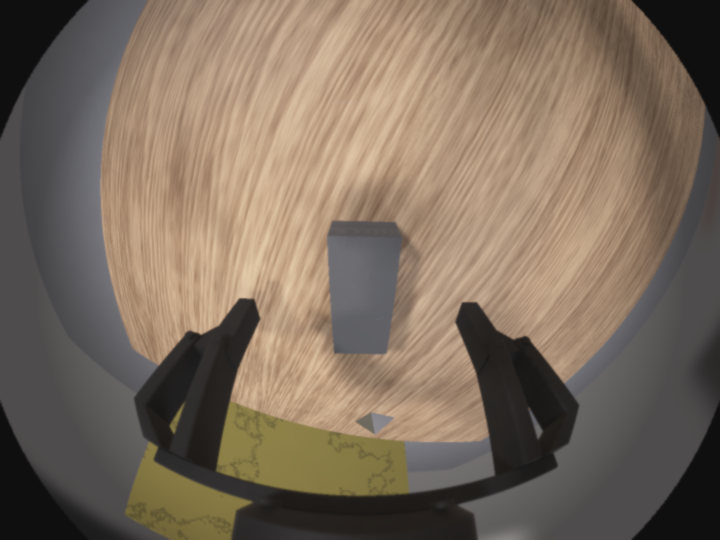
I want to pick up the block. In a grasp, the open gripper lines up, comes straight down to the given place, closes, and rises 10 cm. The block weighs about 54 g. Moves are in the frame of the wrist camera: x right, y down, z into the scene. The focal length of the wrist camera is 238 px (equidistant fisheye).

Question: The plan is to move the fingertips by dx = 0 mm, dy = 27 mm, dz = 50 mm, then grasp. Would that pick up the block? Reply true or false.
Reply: true

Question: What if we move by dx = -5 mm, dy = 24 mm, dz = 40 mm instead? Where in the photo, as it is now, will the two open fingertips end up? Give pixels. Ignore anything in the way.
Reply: [277, 335] and [426, 338]

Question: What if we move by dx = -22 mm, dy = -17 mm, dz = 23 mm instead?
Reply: [241, 275] and [408, 278]
